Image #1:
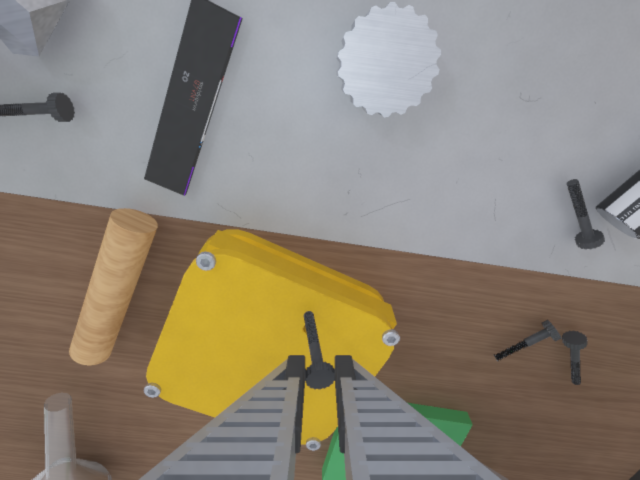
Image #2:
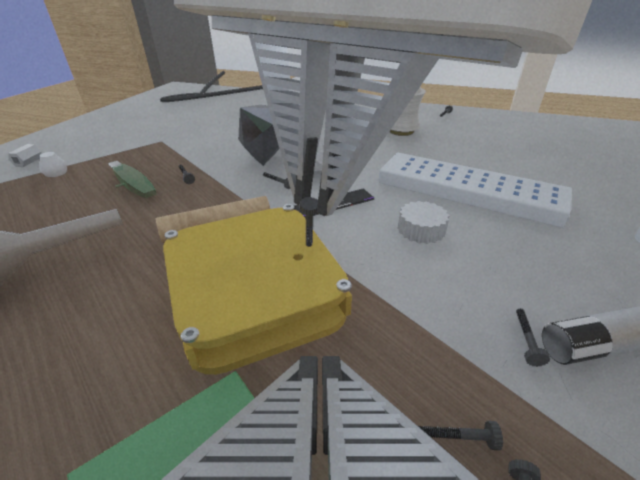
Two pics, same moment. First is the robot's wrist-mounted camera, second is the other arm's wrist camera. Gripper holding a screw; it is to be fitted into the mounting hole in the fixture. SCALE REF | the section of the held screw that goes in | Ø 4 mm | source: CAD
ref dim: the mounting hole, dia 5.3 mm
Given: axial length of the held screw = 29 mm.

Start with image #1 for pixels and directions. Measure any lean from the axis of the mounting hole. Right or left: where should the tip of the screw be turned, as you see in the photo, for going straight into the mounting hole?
right
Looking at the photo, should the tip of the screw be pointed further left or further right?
It should be pointed further right.
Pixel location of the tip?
(308, 314)
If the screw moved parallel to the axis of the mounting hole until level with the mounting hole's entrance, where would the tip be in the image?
(308, 310)
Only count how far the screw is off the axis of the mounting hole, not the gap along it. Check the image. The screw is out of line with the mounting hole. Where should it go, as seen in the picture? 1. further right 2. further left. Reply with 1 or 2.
1
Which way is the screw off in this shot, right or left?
It's off to the left.
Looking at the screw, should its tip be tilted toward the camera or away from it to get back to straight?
away
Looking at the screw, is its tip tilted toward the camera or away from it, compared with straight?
toward
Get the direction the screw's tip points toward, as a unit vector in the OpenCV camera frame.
[-0.16, -0.52, 0.84]
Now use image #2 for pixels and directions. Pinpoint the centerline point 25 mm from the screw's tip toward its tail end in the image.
(309, 209)
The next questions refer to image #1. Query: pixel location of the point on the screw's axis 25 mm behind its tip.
(318, 368)
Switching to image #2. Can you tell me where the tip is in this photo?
(309, 244)
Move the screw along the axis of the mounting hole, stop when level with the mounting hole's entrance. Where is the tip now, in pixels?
(309, 248)
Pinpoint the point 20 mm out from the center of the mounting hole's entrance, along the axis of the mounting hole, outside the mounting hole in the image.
(296, 224)
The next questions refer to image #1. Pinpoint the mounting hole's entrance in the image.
(309, 329)
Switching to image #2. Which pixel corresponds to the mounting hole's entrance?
(298, 256)
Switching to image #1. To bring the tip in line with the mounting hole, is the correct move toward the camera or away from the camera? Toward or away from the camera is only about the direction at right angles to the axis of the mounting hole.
Away
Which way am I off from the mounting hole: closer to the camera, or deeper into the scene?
Closer to the camera.
